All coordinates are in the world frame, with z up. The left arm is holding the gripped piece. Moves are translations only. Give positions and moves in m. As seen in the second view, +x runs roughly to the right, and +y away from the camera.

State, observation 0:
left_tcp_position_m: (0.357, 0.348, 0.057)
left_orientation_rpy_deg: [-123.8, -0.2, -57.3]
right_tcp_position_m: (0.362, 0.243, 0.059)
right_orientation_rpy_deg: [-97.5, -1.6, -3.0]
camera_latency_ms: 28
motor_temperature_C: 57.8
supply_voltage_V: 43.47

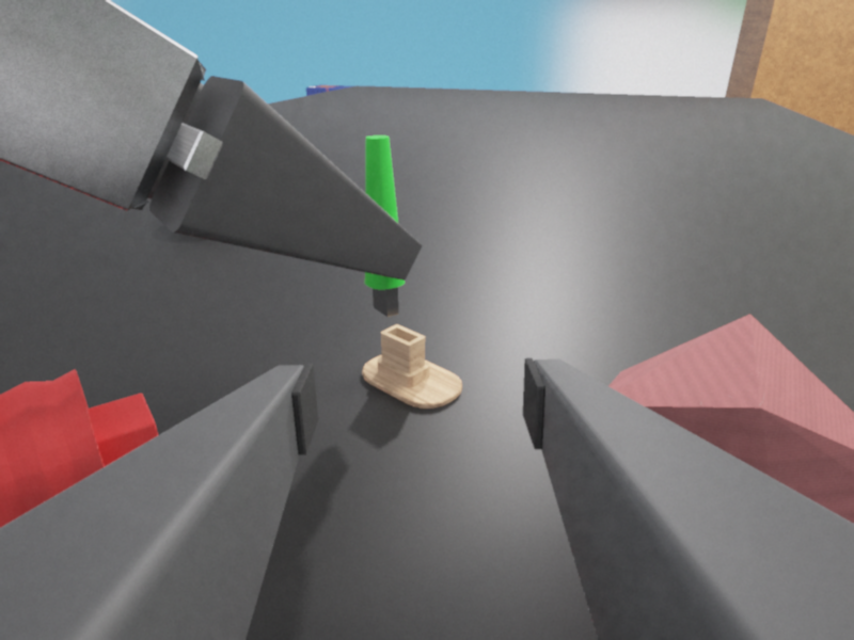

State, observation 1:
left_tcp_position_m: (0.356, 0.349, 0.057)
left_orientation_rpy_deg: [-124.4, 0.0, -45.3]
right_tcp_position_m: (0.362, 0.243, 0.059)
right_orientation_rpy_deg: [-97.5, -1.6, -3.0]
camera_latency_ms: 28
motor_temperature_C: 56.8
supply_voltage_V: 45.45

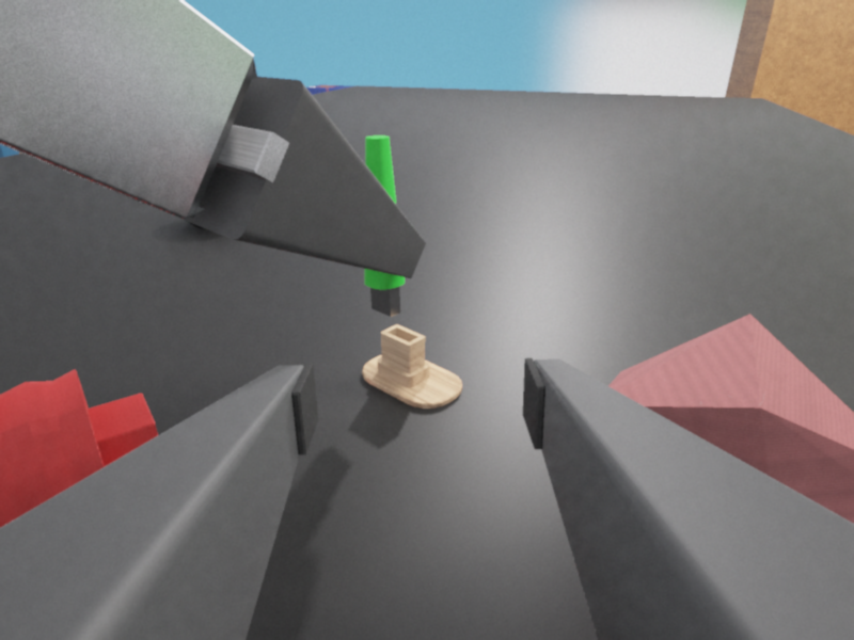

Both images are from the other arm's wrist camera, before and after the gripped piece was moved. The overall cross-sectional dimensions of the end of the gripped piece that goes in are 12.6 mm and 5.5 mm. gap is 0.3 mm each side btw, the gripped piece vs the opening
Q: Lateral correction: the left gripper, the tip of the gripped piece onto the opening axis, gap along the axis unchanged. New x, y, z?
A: (0.363, 0.346, 0.057)
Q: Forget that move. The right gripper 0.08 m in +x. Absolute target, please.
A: (0.442, 0.243, 0.059)
